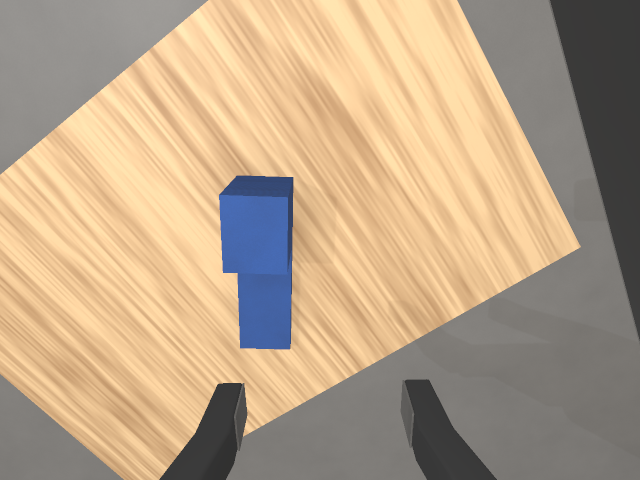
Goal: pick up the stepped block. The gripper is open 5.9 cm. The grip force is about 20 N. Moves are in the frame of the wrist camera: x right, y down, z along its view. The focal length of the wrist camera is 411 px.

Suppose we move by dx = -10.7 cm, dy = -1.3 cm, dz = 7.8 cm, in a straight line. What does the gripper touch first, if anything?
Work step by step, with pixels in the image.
Path of the gripper's tip: [323, 397] to [134, 322]
Height above the table: 16.1 cm to 8.3 cm
Nothing is in the way.
Answer: Nothing

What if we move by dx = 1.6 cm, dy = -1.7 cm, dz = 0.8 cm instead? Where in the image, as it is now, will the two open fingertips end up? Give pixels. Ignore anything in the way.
[289, 349] and [436, 346]

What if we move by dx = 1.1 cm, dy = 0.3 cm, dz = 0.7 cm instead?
[276, 399] and [425, 396]
